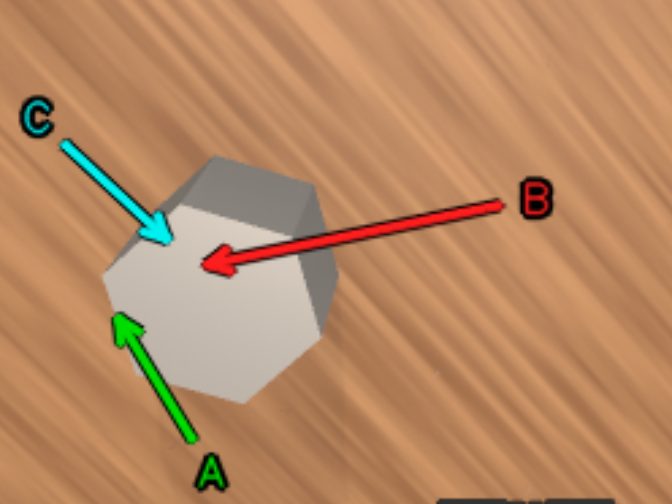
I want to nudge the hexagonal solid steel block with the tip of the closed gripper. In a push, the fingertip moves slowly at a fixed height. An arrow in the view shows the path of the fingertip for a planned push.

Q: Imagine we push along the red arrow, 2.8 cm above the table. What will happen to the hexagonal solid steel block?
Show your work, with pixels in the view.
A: The push goes from (498, 205) to (207, 264).
In the view, it goes mostly left.
The center of mass is at (228, 275). Projected to the push's height, it's at (217, 297).
The push's line passes above the center of mass.
Pushing left, above the center of mass, turns it counterclockwise.
Answer: It slides, and turns counterclockwise by about 30° (seen from above).
